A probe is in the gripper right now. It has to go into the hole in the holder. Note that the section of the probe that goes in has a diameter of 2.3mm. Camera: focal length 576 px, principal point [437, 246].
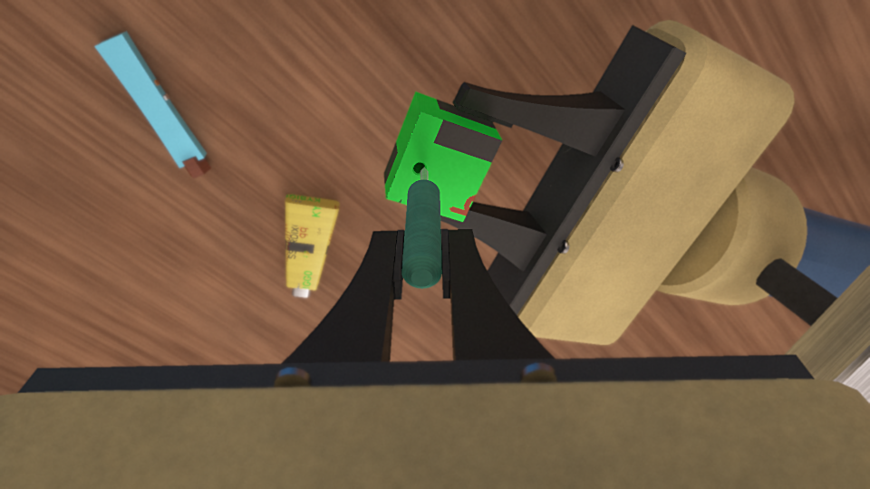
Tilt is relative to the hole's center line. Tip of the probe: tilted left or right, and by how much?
Right by 5.9°
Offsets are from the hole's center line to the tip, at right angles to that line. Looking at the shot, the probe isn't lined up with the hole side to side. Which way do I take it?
Left
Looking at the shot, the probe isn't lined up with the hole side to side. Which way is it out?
Right
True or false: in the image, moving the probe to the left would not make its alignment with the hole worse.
True
